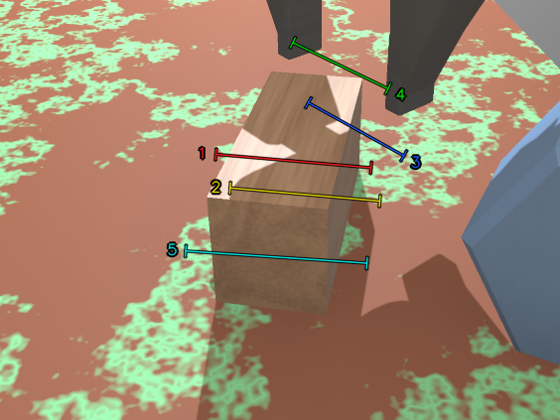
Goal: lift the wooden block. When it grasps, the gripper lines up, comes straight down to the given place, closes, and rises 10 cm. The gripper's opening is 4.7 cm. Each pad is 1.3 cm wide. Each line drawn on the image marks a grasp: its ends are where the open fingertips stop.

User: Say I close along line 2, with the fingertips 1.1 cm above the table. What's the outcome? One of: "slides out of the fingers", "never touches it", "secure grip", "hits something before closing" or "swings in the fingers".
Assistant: secure grip
